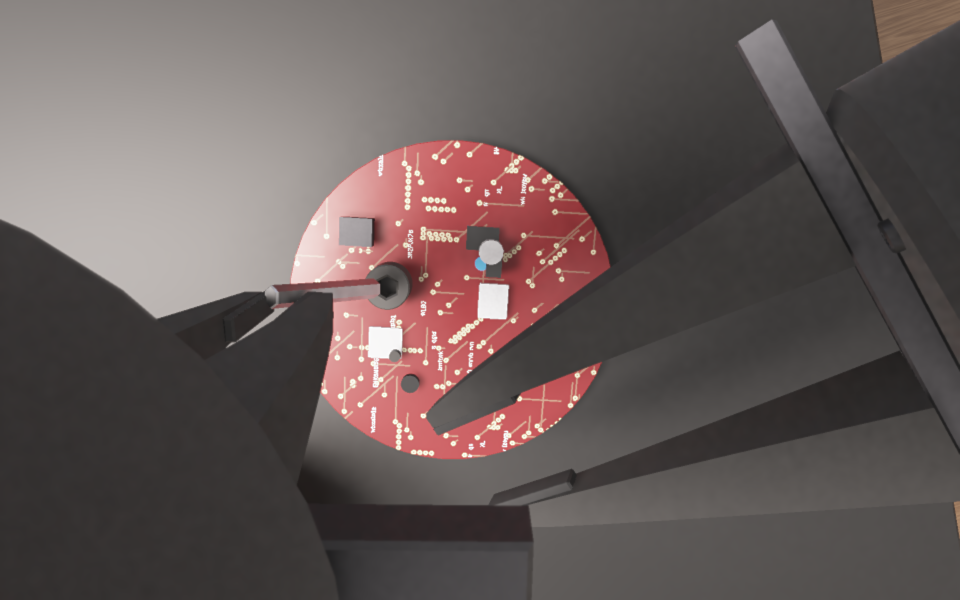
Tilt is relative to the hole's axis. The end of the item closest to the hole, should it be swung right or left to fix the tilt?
It should be swung left.
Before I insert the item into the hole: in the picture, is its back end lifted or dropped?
Lifted
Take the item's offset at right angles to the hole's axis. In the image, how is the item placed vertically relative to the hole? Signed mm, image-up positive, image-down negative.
+0.6 mm
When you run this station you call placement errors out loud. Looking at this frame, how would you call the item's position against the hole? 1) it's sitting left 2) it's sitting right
1
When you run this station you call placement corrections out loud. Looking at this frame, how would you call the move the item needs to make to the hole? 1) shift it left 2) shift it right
2
